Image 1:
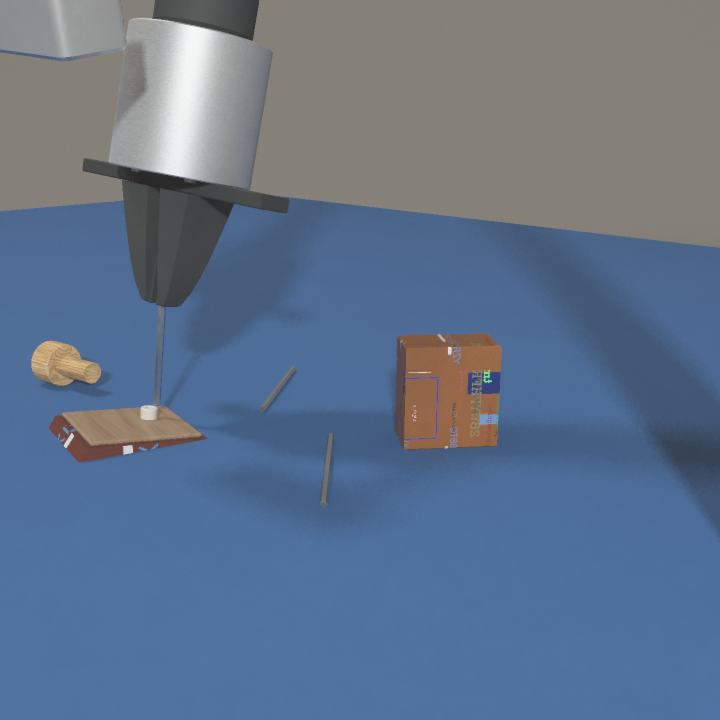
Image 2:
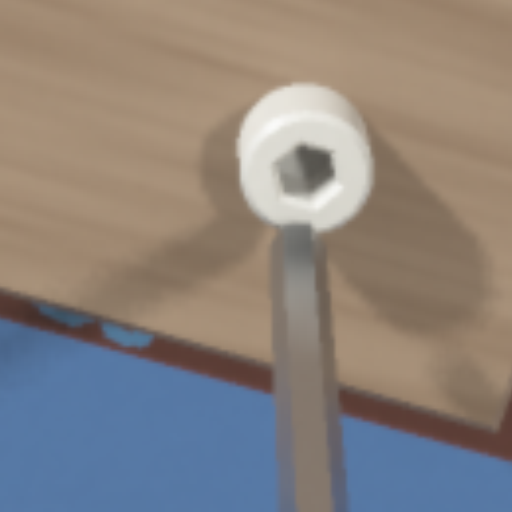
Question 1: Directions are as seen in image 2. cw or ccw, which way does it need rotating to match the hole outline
cw
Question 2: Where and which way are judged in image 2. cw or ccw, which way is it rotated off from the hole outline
ccw
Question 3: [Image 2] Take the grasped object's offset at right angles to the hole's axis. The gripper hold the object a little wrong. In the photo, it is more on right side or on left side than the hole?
Left side
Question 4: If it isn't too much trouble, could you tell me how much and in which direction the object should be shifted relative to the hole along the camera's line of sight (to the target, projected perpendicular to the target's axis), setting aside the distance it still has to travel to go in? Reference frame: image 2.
3.6 mm toward the camera
